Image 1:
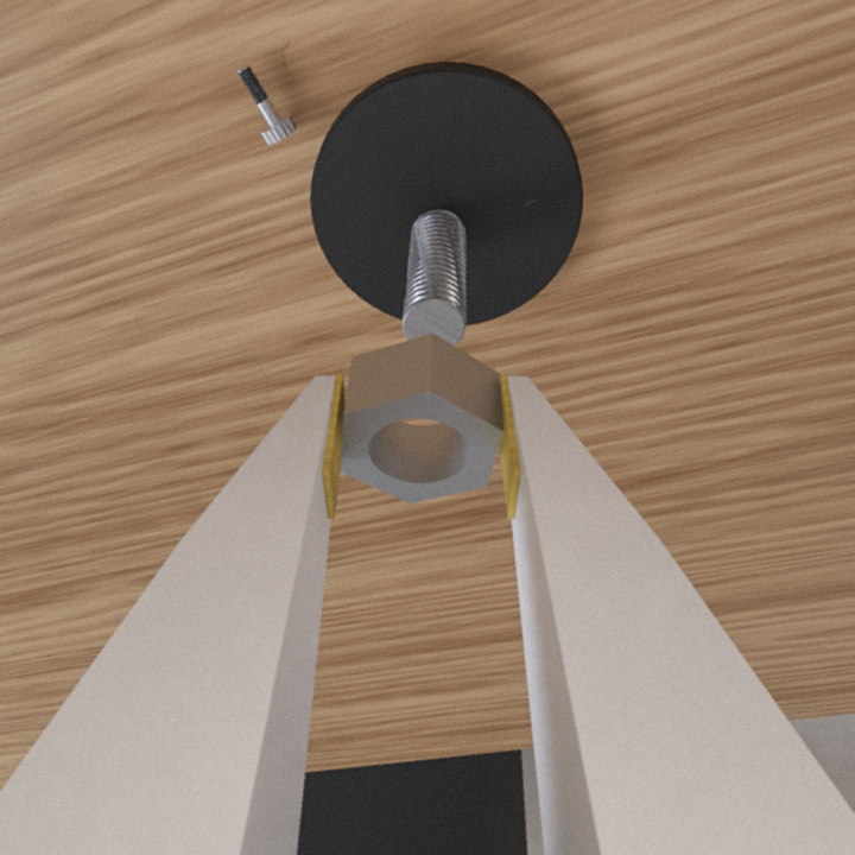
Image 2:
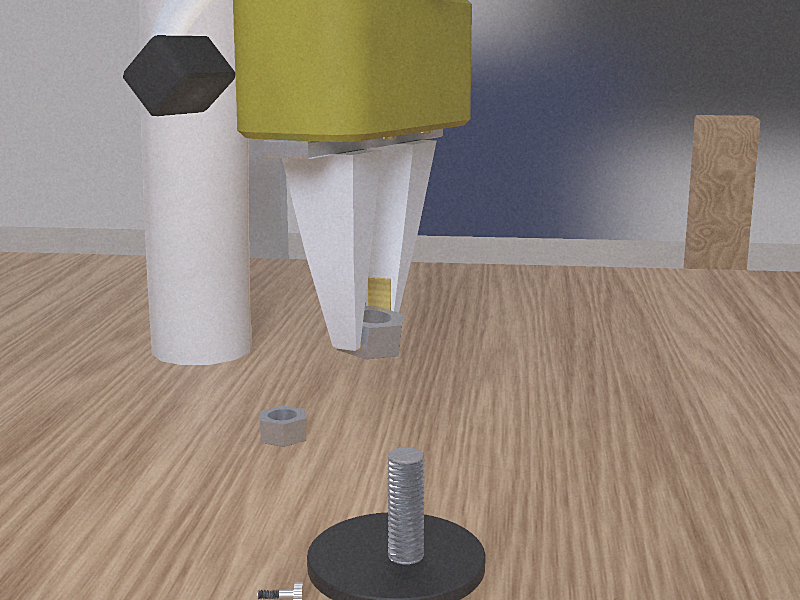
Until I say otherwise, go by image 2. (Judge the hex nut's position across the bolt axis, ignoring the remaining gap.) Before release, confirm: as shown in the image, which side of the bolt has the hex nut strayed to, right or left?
Left

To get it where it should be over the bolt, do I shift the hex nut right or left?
right

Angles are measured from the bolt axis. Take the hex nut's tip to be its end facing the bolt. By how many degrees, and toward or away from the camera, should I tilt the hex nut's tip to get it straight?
2.3 degrees, toward the camera.

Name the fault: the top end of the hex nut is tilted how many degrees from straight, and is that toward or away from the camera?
2.3 degrees toward the camera

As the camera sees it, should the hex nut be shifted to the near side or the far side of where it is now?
the near side

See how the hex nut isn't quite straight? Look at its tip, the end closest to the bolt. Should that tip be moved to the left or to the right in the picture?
Right

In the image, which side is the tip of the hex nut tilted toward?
Left

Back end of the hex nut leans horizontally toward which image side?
Right
